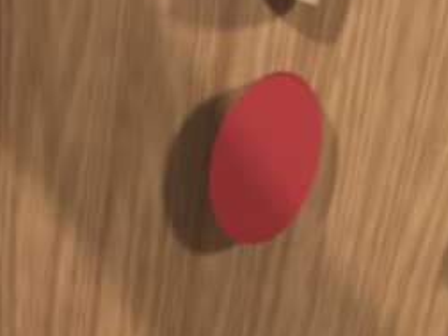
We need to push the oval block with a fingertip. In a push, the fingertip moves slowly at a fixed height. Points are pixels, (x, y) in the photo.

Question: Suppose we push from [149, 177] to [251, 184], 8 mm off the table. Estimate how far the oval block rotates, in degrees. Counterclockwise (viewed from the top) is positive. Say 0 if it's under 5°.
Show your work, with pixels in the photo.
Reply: In the photo, it goes mostly right.
The center of mass is at [267, 159].
The push's line passes below the center of mass.
Pushing right, below the center of mass, turns it counterclockwise.
Answer: 18
